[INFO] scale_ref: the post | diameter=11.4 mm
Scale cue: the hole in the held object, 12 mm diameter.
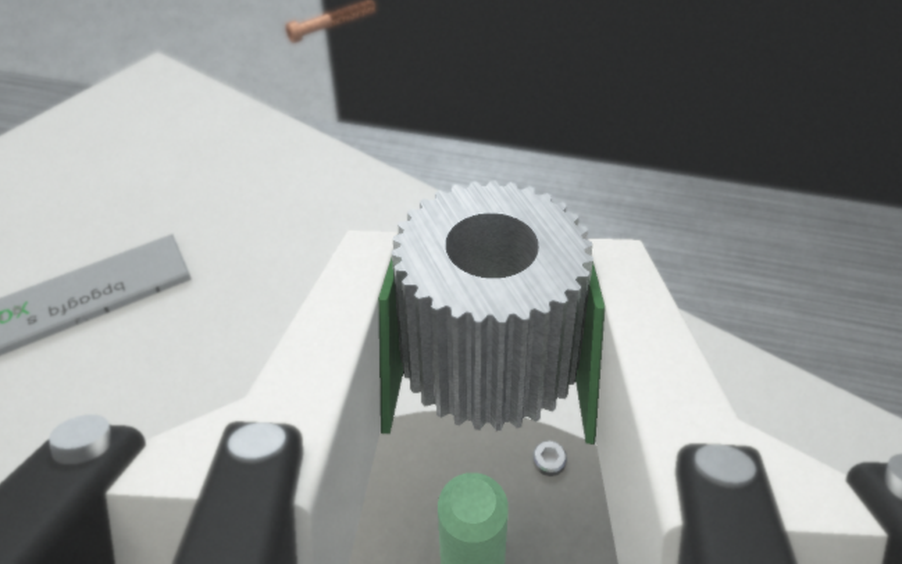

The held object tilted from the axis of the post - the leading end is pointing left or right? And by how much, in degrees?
0 degrees
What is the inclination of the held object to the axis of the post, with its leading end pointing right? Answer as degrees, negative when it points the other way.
0
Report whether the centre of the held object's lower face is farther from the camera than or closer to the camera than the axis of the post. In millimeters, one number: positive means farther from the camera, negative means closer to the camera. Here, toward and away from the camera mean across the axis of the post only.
8.0
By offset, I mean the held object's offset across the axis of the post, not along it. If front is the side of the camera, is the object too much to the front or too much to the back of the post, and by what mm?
Too much to the back, 8.0 mm.
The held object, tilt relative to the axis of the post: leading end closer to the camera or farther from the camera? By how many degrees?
3 degrees closer
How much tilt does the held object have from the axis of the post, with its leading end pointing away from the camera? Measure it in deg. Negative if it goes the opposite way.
-3
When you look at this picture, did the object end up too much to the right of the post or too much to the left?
right
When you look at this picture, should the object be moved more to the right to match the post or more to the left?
left
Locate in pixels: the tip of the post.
(472, 500)
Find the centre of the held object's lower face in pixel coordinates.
(489, 351)
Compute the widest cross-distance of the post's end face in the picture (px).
46
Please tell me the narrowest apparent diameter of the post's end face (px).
45
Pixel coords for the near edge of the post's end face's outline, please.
(472, 523)
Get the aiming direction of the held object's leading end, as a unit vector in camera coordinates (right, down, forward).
[0.02, 0.80, 0.60]
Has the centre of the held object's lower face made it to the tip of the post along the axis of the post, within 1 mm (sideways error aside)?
no
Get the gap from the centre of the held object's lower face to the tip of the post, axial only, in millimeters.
28.1
